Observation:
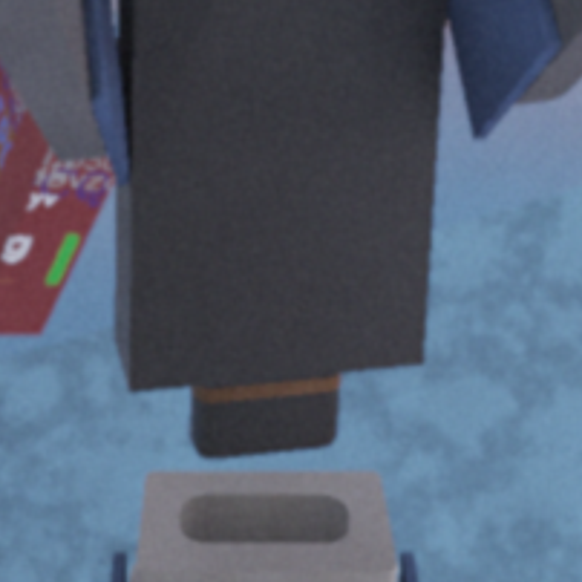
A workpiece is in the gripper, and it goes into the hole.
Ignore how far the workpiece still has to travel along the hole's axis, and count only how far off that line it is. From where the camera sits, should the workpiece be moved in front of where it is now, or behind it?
in front
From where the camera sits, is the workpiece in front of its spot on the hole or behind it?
behind
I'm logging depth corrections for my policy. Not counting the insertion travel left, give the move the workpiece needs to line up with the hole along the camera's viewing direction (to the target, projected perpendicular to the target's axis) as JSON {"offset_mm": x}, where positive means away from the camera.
{"offset_mm": -2}
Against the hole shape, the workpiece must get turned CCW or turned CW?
CW
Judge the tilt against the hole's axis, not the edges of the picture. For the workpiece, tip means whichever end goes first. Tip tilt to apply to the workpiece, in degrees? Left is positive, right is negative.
-2°
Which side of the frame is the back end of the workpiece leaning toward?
Right
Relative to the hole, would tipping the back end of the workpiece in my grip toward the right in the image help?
No
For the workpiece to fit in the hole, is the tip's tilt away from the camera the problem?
No
